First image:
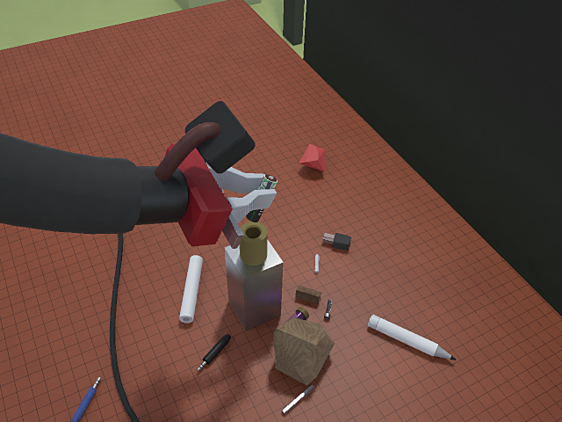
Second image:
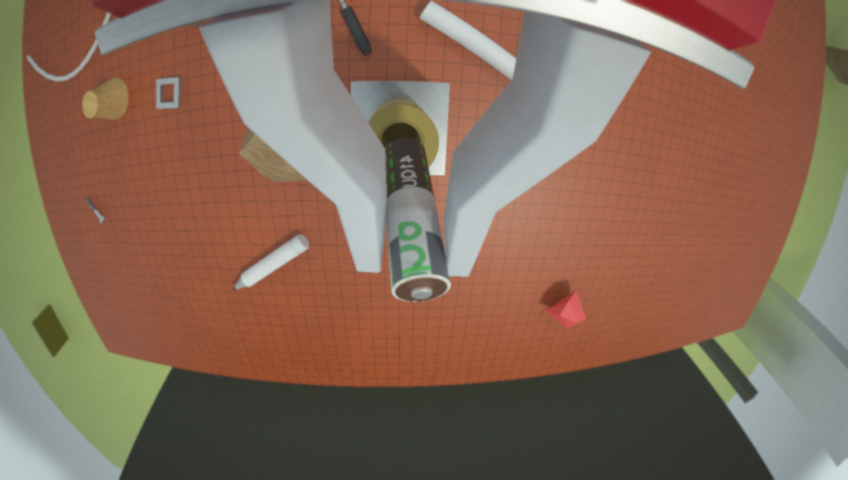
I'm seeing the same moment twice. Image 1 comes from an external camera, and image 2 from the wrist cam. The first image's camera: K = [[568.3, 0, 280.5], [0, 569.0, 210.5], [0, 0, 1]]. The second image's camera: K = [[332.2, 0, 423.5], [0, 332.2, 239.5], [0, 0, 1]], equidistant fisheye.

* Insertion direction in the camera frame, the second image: [-0.08, -0.46, 0.88]
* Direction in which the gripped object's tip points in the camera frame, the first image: [-0.39, 0.80, 0.45]
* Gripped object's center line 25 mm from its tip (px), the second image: (411, 210)
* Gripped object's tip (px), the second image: (404, 153)
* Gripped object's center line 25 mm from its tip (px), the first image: (261, 198)
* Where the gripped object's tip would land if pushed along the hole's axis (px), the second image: (402, 142)
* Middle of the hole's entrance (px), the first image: (253, 231)

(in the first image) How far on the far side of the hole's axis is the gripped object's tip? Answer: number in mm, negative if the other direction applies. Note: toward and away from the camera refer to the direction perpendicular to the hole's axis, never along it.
0.7

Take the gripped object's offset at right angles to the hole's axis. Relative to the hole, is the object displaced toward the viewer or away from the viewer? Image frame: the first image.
Away from the viewer
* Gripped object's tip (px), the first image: (252, 218)
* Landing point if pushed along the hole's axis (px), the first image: (252, 231)
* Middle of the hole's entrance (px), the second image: (400, 143)
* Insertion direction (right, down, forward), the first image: [-0.02, 0.69, 0.73]

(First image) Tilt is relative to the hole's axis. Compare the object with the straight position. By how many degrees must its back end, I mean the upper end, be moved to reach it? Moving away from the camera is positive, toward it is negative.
-16°

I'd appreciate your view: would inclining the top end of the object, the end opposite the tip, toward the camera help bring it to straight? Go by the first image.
Yes
